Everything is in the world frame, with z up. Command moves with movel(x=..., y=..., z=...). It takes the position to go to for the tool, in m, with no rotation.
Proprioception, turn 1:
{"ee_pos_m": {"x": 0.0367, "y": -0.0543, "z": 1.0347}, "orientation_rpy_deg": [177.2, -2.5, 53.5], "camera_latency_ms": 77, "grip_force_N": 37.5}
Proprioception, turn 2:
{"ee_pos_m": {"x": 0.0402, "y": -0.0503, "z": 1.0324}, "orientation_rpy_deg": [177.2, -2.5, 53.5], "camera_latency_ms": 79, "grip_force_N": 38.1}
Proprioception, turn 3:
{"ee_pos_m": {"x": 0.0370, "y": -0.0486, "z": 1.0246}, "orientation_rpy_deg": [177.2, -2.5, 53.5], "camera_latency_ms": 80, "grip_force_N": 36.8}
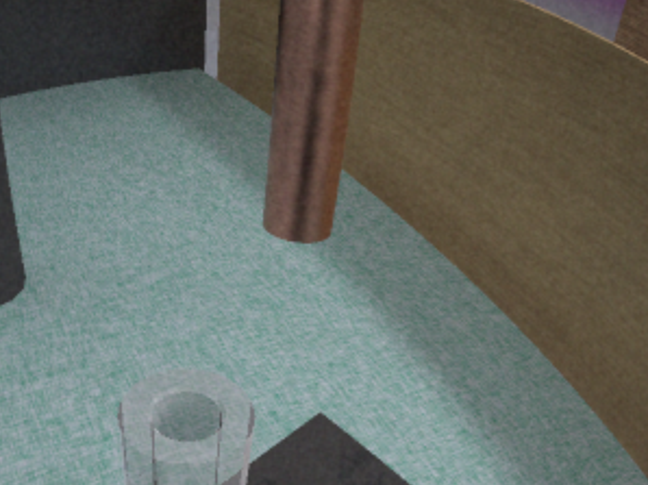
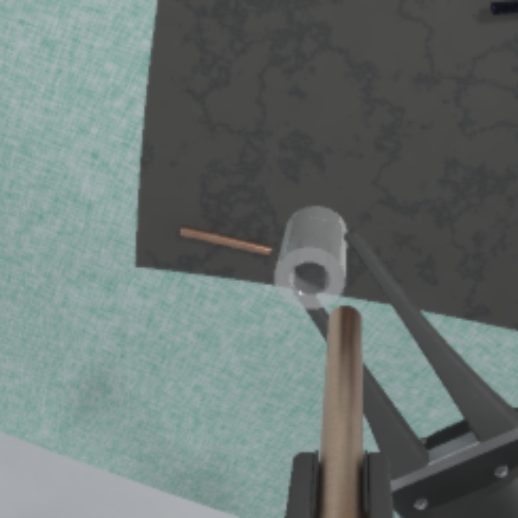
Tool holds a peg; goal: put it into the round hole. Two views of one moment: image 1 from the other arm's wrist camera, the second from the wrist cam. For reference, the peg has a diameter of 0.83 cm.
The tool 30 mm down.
movel(x=0.0370, y=-0.0486, z=0.9946)
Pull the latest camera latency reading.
80 ms
